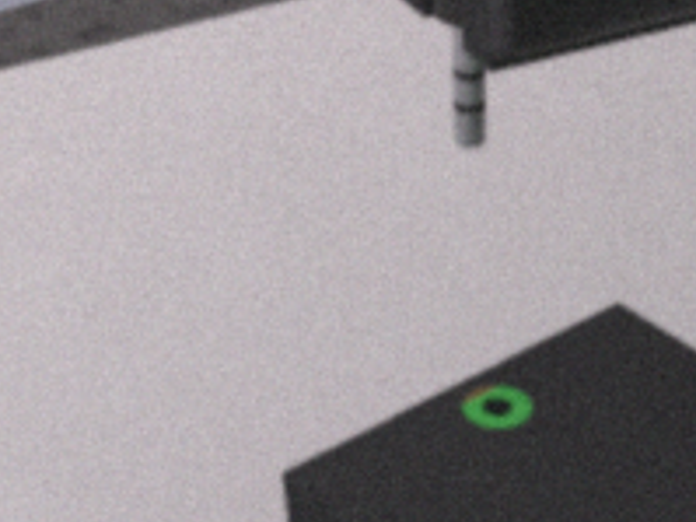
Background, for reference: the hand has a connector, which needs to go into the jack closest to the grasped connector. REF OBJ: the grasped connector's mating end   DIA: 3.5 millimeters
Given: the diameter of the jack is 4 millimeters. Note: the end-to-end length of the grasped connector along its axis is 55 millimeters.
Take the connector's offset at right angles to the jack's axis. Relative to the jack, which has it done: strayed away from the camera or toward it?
toward
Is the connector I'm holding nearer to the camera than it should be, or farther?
It's nearer than it should be.
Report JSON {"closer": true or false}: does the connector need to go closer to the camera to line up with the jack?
{"closer": false}
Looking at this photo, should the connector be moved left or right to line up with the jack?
It should be moved right.
